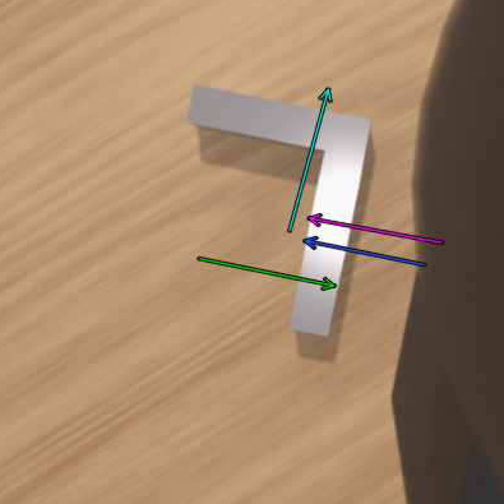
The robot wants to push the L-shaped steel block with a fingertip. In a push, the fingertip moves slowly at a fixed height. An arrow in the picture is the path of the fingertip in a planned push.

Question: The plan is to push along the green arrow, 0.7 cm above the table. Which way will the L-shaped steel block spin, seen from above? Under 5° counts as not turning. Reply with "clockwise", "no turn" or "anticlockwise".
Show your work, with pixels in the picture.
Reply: The push goes from (198, 258) to (333, 285).
In the picture, it goes mostly right.
The center of mass is at (304, 183).
The push's line passes below the center of mass.
Pushing right, below the center of mass, turns it counterclockwise.
Answer: anticlockwise
